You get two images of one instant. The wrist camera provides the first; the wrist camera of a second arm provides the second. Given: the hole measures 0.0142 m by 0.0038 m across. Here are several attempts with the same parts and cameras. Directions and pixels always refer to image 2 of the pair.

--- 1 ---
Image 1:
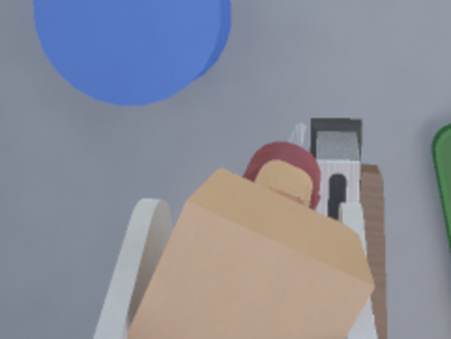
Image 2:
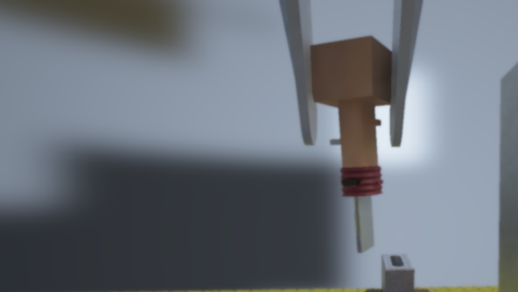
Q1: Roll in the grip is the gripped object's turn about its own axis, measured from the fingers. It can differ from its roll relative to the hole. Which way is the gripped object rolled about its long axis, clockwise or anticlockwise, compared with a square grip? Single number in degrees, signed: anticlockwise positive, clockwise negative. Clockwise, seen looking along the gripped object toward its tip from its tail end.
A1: -24

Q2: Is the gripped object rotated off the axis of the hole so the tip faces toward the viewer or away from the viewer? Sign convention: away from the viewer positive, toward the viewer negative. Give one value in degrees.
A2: 0

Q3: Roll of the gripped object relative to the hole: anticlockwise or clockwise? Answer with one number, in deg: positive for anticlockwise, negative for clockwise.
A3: -24
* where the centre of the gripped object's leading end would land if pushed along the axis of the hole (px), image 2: [366, 252]

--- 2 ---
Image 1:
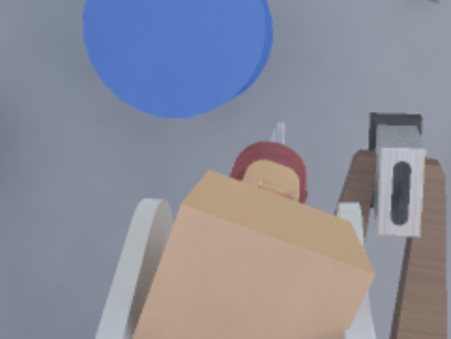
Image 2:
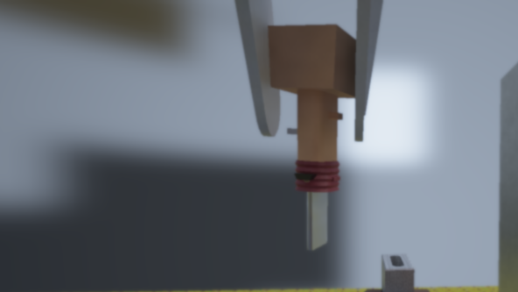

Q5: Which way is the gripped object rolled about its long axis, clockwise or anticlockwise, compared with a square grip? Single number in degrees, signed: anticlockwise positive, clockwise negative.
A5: -20

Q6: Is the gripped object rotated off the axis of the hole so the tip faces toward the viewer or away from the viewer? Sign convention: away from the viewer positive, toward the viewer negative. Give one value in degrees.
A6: 3

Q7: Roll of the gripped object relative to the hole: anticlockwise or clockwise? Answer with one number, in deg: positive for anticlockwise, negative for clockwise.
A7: -20
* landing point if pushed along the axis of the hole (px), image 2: [317, 255]

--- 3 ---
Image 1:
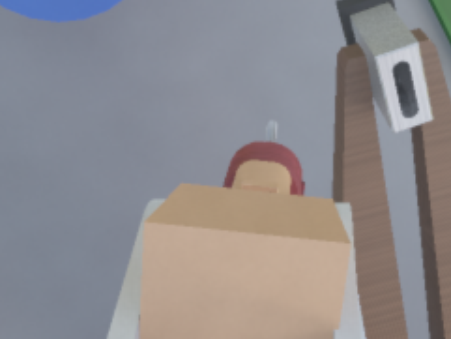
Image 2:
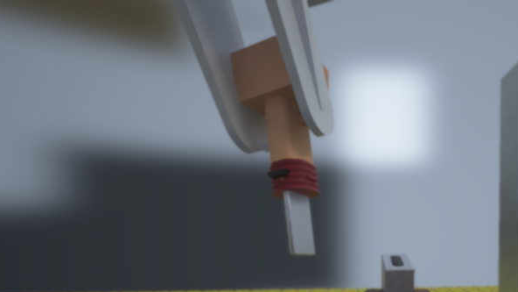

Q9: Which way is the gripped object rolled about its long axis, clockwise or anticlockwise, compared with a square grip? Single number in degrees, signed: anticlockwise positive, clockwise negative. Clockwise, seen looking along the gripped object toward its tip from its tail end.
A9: -5

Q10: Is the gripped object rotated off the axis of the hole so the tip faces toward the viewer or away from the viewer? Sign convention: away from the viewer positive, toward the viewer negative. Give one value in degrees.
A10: -19

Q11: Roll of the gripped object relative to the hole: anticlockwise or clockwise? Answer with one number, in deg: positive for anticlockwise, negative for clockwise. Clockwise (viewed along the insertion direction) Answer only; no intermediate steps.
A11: -23
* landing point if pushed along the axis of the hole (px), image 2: [303, 263]

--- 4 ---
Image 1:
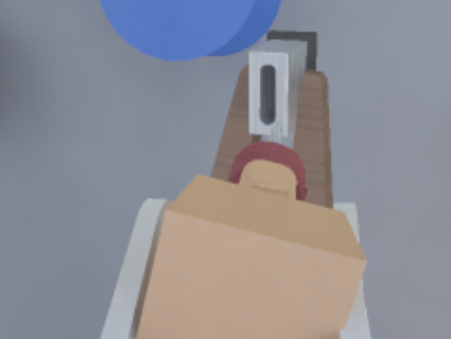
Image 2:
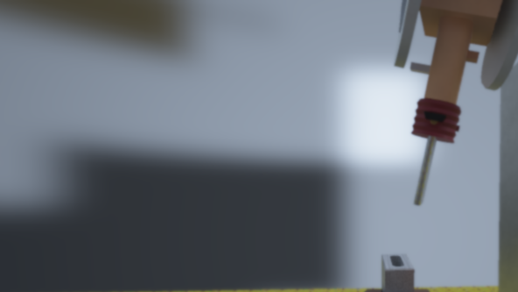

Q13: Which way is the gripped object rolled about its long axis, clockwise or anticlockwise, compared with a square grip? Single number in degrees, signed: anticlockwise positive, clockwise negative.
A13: -14

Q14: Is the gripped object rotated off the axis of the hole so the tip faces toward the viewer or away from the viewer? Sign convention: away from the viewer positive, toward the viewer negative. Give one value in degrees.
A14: 0

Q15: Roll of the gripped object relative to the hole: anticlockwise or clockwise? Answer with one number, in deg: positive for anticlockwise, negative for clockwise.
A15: -14
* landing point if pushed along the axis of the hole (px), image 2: [417, 265]

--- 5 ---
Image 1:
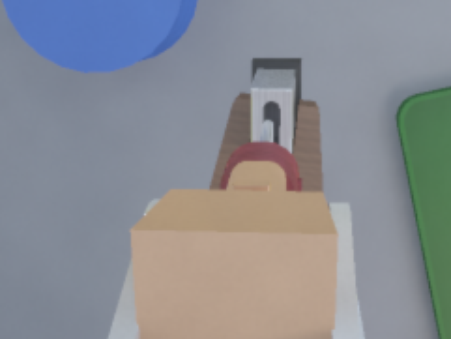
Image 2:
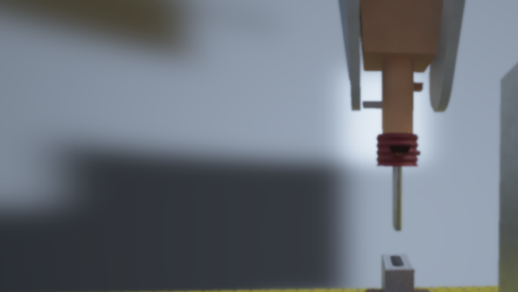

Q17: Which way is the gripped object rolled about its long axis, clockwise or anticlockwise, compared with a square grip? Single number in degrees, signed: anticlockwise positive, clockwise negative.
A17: 0

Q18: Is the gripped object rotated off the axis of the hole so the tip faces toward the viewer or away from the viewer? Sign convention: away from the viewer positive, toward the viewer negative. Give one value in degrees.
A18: 0

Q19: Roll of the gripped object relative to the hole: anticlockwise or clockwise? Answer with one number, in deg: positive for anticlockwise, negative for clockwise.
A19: 0
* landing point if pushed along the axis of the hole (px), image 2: [396, 260]

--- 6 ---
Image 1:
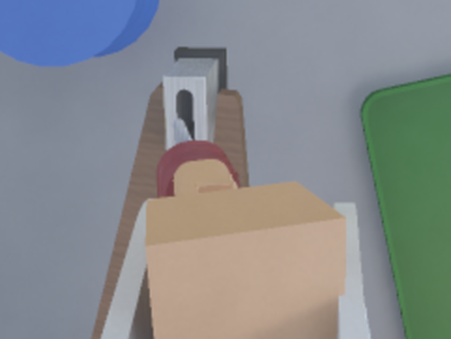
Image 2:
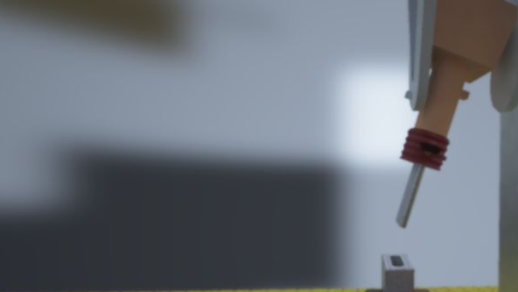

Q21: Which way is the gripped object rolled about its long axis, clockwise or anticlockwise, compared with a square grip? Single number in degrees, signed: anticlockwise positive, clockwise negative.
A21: 2

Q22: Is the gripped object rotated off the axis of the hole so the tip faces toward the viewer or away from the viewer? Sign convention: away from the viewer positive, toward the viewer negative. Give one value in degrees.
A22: -1

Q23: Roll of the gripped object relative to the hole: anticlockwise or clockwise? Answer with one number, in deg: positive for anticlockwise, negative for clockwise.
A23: 2
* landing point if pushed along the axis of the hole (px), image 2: [400, 262]
